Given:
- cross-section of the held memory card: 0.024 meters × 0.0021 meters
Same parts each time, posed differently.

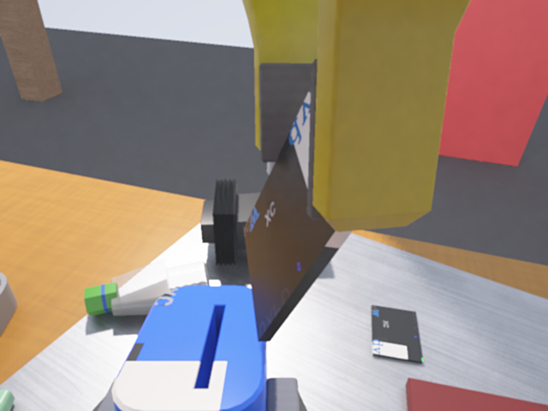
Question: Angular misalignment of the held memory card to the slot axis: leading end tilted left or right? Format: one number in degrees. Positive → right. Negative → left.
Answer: -18
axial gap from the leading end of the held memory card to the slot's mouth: 13.0 mm

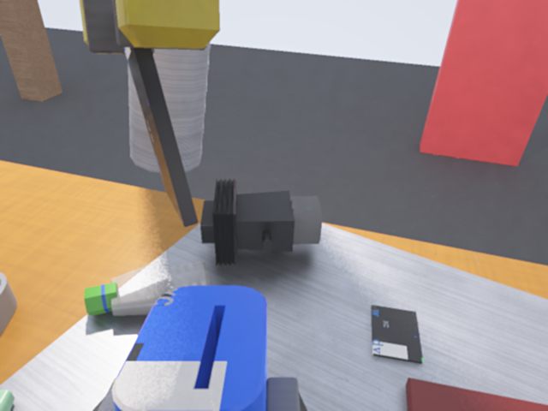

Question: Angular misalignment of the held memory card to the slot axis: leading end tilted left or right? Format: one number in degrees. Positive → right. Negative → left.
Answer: 11
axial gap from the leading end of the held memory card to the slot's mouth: 27.2 mm

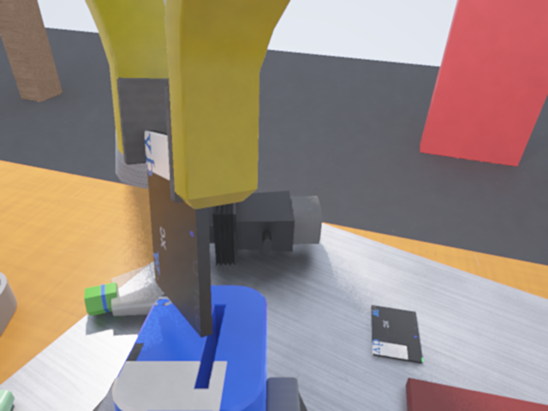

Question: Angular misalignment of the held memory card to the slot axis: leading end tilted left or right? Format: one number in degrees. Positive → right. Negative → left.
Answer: -1
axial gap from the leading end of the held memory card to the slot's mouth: 6.7 mm

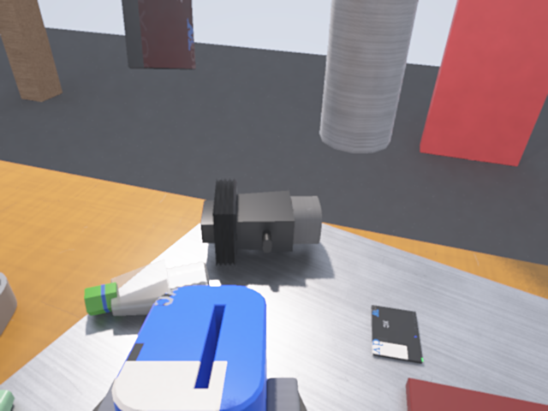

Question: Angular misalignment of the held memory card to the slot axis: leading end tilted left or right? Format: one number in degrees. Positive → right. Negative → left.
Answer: 0
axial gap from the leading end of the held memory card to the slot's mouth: 49.1 mm
